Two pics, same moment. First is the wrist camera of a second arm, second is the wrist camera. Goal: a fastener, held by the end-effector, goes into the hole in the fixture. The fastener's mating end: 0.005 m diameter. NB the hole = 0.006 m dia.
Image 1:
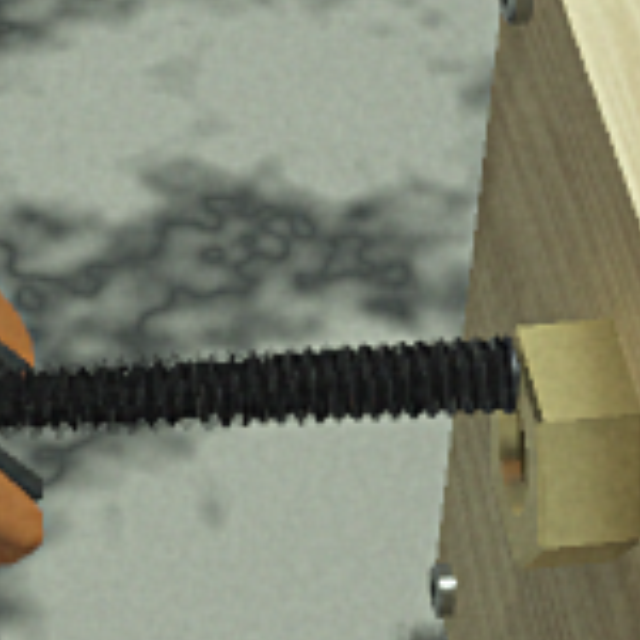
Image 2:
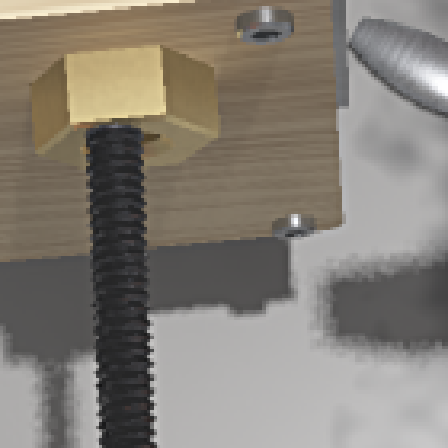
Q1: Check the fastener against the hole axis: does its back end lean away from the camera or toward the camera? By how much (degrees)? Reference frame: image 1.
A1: 1° away
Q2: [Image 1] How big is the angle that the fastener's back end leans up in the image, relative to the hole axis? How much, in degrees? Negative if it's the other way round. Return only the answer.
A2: 2
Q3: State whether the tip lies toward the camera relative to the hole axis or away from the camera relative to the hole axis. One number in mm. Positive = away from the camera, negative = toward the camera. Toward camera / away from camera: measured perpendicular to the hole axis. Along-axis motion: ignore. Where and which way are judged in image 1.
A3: -4.5
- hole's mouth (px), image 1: (512, 451)
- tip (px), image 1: (513, 374)
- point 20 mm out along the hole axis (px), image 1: (194, 481)
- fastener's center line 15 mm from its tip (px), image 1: (266, 387)
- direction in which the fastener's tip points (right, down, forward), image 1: [1.00, -0.05, 0.00]
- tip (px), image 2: (113, 131)
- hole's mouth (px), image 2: (127, 147)
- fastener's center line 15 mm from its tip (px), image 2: (121, 306)
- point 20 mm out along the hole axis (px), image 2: (147, 374)
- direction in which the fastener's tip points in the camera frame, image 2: [-0.06, -0.99, 0.13]
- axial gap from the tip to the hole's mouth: 0.5 mm
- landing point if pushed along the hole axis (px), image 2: (113, 125)
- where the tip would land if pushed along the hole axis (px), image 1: (521, 373)
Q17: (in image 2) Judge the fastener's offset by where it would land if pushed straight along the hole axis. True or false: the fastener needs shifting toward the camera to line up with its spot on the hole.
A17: False
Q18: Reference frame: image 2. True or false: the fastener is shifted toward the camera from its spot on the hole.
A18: True
